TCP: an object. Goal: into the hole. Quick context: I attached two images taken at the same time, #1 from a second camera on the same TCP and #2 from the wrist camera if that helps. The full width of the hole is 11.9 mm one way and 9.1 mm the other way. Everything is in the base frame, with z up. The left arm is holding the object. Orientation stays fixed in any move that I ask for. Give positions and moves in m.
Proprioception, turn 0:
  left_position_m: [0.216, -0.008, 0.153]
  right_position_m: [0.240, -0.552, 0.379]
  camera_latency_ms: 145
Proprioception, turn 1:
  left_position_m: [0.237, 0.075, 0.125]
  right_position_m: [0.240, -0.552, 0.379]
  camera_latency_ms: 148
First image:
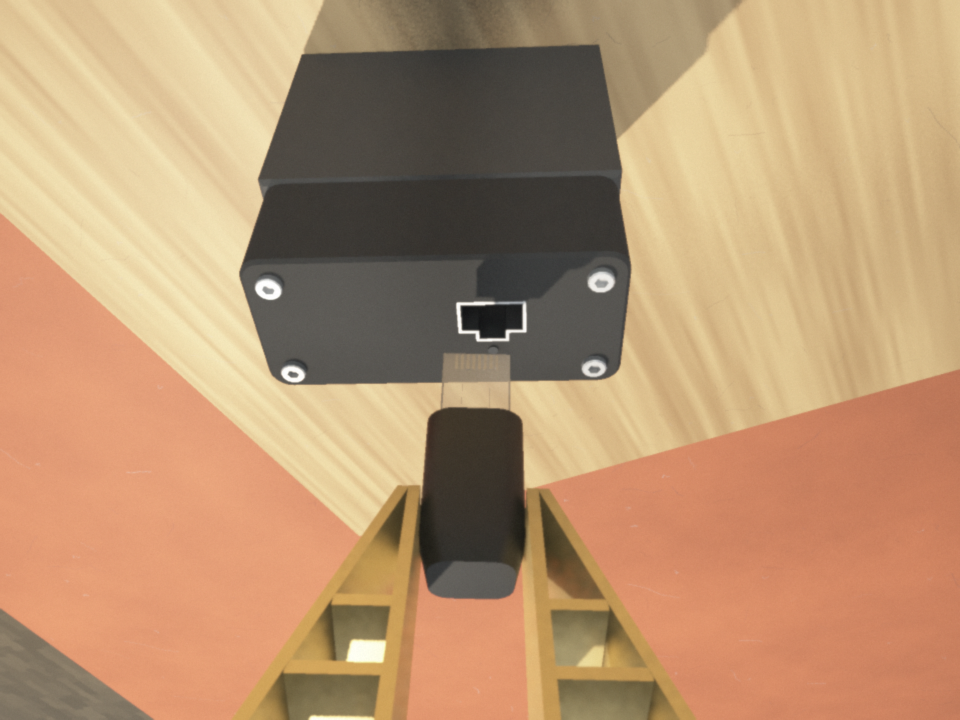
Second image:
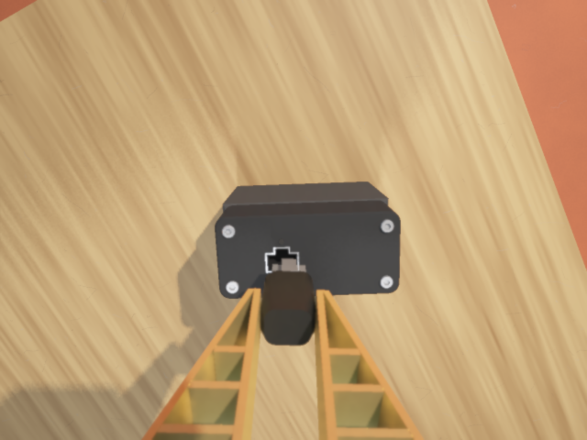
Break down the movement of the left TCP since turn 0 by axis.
[0.021, 0.083, -0.028]
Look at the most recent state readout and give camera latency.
148 ms
